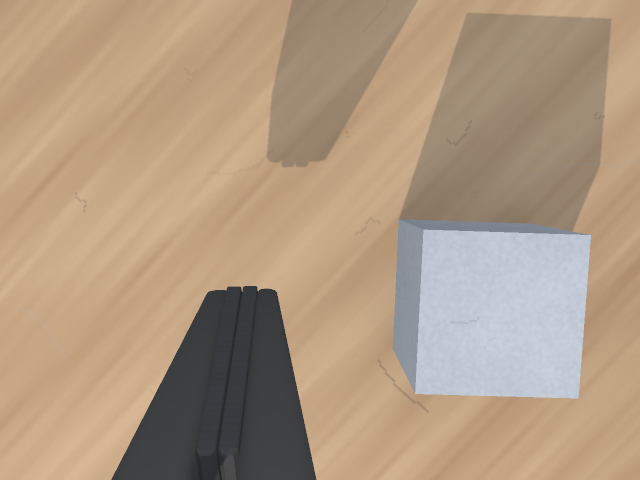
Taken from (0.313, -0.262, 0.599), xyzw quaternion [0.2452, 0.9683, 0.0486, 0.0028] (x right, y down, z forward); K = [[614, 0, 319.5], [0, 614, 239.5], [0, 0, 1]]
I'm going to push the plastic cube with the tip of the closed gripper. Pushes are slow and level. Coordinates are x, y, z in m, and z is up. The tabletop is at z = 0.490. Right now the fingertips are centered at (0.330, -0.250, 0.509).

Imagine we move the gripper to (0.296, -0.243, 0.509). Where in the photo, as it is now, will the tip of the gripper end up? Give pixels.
(472, 239)

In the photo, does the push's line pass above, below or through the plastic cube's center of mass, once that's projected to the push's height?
Above it

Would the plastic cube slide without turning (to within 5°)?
No.

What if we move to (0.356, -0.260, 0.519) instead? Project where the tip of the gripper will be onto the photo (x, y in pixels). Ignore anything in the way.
(29, 353)
